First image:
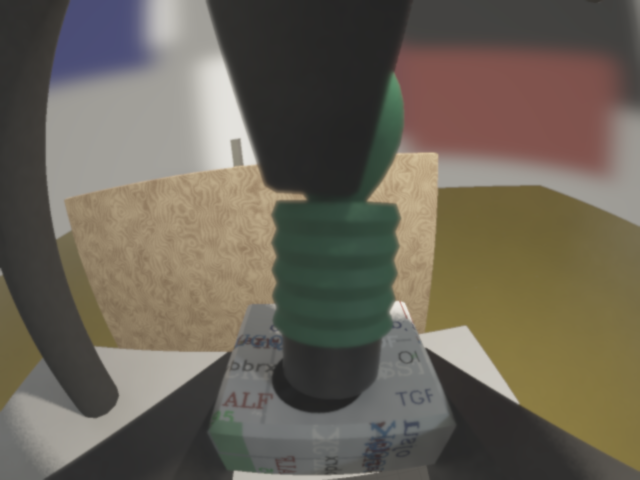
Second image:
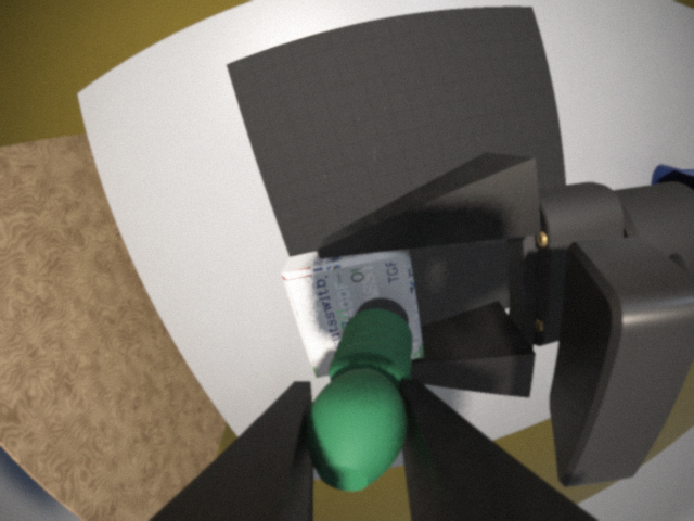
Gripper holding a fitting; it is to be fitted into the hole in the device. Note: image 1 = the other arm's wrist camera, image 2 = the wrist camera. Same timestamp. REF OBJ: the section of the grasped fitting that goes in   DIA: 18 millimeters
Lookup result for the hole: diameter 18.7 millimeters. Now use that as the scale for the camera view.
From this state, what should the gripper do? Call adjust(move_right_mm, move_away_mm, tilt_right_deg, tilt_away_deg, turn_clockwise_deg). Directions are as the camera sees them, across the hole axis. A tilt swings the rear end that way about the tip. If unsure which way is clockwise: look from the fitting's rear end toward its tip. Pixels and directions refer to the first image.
adjust(-2.3, 0.6, -1, -13, 0)
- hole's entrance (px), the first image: [318, 376]
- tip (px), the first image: [330, 371]
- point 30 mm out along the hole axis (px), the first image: [316, 231]
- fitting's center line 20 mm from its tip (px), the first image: [334, 271]
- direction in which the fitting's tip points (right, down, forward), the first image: [-0.02, 0.99, 0.15]
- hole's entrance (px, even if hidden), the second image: [380, 323]
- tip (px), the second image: [382, 320]
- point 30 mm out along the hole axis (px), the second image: [392, 380]
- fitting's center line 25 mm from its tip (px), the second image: [371, 366]
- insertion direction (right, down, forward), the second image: [-0.01, -0.33, 0.95]
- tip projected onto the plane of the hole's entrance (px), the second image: [381, 317]
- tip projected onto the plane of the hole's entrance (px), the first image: [330, 378]
